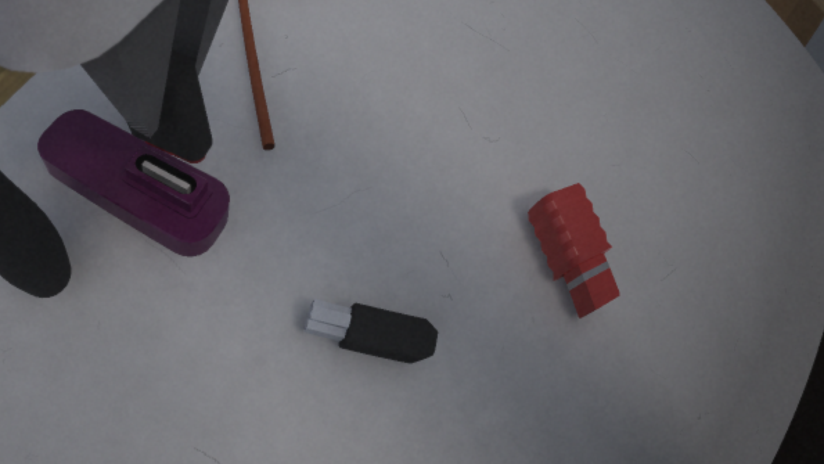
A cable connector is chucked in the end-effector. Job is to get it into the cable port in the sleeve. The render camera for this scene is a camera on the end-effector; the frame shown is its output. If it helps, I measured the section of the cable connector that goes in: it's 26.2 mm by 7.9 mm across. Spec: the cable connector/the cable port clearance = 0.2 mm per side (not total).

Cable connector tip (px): x=174, y=145
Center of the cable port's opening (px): x=165, y=173
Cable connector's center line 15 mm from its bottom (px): x=165, y=120
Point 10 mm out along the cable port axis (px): x=163, y=159
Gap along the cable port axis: 12.9 mm
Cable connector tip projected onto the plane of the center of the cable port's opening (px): x=176, y=164
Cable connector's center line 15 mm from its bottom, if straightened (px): x=171, y=120
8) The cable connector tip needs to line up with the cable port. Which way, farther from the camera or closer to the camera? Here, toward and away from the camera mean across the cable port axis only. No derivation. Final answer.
Closer
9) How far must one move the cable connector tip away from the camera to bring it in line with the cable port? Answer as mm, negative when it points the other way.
-3.5
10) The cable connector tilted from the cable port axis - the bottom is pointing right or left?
Right
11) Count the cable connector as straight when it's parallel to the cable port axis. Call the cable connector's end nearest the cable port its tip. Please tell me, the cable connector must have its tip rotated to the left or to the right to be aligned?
To the left.
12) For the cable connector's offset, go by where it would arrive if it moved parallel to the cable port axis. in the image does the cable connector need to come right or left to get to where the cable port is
left
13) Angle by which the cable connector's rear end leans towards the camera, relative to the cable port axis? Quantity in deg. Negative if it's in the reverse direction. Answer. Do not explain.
-1
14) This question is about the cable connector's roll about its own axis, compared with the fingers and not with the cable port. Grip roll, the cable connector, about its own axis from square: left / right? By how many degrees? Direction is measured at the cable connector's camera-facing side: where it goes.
0 degrees
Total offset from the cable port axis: 5.7 mm
